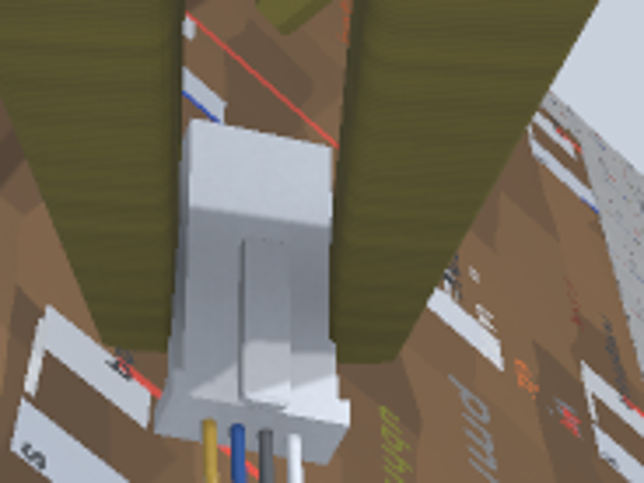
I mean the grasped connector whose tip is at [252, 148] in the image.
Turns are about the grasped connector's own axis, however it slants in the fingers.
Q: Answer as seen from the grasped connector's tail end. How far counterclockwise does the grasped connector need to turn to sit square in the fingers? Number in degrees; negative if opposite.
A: 14.8
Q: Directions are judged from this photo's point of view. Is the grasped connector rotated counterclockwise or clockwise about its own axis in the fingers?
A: clockwise
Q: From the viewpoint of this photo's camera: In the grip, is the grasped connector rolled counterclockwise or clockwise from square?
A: clockwise
